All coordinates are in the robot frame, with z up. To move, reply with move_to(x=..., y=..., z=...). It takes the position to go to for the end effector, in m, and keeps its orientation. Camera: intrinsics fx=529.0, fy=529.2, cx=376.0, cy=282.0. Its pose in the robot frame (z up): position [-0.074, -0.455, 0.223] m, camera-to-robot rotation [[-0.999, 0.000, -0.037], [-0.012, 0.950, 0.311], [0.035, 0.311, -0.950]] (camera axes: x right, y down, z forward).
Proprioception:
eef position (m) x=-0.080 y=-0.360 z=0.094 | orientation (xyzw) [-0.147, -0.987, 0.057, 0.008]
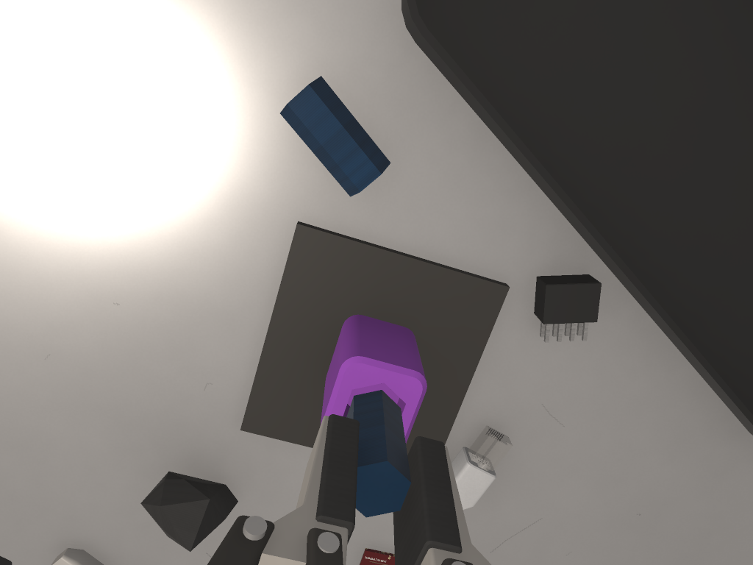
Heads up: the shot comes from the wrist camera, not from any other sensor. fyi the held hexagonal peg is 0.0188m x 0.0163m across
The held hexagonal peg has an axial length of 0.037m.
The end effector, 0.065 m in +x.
move_to(x=-0.015, y=-0.360, z=0.094)
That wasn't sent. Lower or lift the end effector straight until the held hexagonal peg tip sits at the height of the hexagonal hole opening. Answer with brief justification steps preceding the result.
Now at x=-0.080 y=-0.360 z=0.094
Move by x=0.000 y=0.000 z=-0.002
x: -0.080 + 0.000 = -0.080
y: -0.360 + 0.000 = -0.360
z: 0.094 - 0.002 = 0.092
Answer: move_to(x=-0.080, y=-0.360, z=0.092)
